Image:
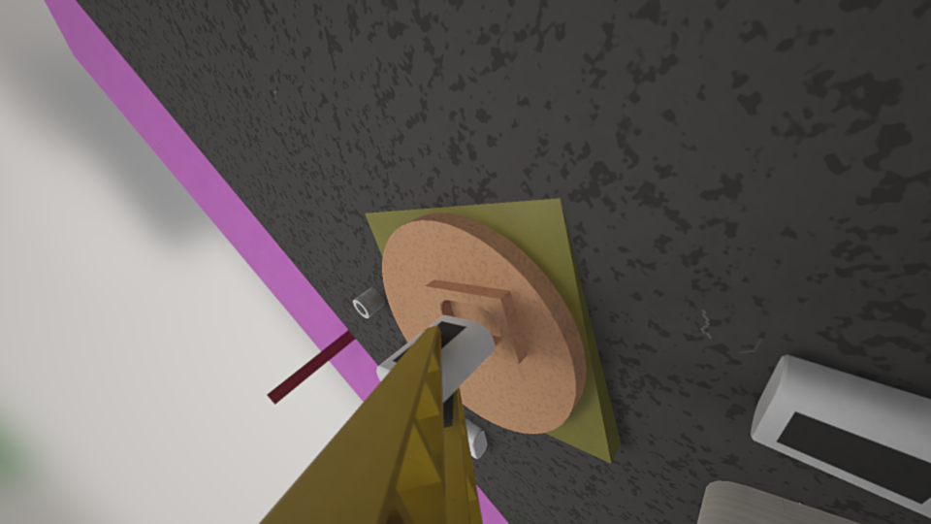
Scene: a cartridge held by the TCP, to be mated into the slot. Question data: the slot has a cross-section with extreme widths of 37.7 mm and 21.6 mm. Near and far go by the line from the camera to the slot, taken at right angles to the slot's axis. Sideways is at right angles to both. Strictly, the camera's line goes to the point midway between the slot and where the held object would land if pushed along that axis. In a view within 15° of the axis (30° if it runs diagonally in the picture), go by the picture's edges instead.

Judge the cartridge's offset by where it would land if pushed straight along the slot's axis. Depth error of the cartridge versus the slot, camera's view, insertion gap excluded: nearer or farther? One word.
nearer

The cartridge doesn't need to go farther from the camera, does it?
Yes, it does.
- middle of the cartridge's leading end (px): (467, 332)
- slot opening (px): (468, 322)
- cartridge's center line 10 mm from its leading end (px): (452, 346)
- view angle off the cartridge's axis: 58.8 degrees
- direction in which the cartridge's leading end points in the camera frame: [0.65, -0.45, 0.61]

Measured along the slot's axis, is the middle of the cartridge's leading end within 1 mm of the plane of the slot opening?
no
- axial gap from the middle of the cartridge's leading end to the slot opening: 10.0 mm
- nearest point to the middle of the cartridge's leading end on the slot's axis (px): (454, 334)
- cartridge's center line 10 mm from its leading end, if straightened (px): (452, 346)
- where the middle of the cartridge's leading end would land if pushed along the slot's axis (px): (481, 320)
